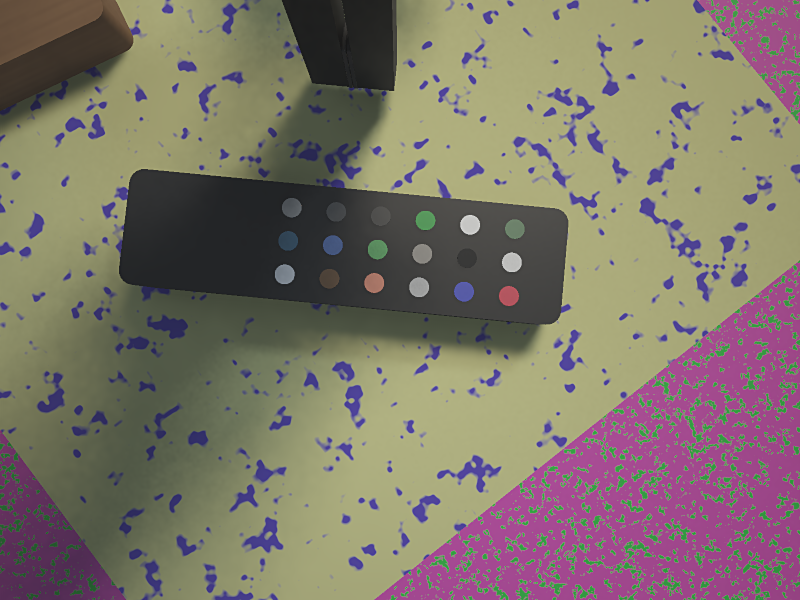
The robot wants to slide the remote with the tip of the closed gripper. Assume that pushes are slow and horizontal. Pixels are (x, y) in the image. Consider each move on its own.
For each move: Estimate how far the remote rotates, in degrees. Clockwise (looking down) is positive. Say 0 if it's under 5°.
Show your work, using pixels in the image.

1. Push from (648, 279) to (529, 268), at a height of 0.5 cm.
Center of mass: (346, 249)
The line of the push goes through the center of mass.
That leaves almost no lever to turn it.
Answer: 0

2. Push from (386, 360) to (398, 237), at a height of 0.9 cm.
Center of mass: (346, 249)
Looking along the push, its line passes 1.9 cm right of the center of mass.
Pushing on the right turns it counterclockwise.
Answer: -15
